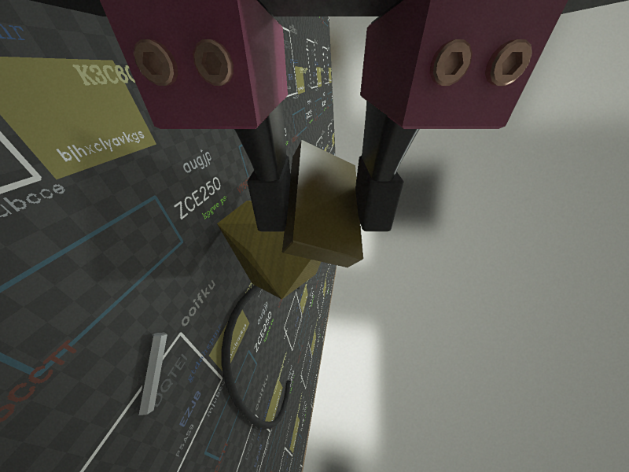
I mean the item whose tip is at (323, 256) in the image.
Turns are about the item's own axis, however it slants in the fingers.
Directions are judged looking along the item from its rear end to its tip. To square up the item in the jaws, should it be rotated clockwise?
Yes
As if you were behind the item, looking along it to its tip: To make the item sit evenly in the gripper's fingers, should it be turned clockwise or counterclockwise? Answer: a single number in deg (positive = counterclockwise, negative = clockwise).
-28
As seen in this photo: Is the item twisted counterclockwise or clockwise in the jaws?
Clockwise
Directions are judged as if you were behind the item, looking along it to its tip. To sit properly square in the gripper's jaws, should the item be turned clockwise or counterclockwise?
Clockwise
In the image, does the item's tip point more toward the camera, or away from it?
Toward
